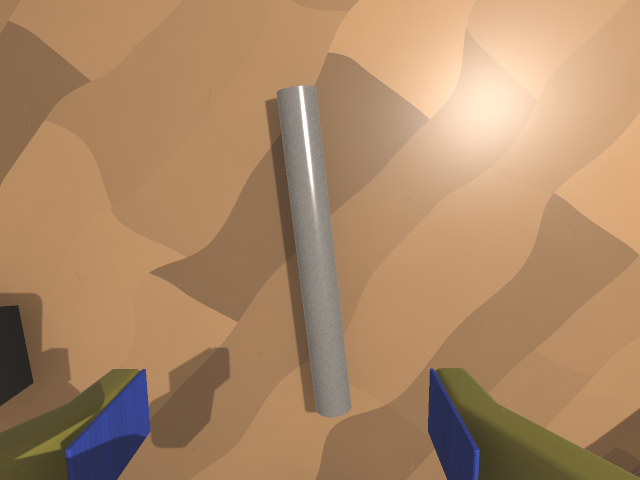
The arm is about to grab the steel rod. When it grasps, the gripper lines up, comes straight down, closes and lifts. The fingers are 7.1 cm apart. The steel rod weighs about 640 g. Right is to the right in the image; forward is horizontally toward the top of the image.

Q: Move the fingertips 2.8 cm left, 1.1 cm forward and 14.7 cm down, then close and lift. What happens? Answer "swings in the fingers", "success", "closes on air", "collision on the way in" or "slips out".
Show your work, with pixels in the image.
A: Open fingertips: (205, 253) and (323, 252)
Their height above the table: 1.4 cm
Way in: a finger hits the steel rod at (323, 268).
Answer: collision on the way in

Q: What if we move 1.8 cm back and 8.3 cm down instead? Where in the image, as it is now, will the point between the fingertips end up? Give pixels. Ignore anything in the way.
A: (304, 339)

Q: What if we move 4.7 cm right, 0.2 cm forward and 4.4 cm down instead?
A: (430, 331)

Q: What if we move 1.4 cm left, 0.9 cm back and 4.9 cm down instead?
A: (262, 352)

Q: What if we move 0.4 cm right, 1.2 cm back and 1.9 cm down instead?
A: (306, 402)
